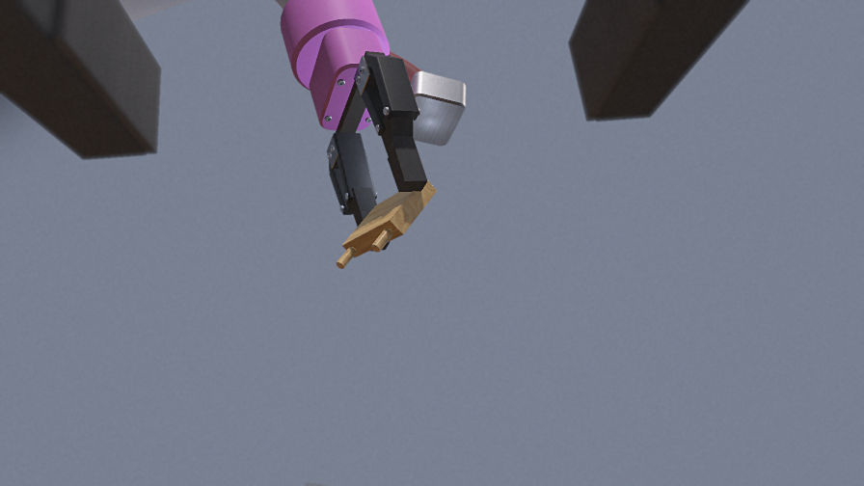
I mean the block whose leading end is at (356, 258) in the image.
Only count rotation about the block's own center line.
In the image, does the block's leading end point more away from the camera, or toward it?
toward
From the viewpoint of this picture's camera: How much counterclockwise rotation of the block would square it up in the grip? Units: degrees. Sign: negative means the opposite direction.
19
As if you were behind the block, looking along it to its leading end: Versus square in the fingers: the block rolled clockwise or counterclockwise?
counterclockwise
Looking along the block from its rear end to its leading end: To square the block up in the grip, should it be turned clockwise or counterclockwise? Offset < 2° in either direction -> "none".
clockwise
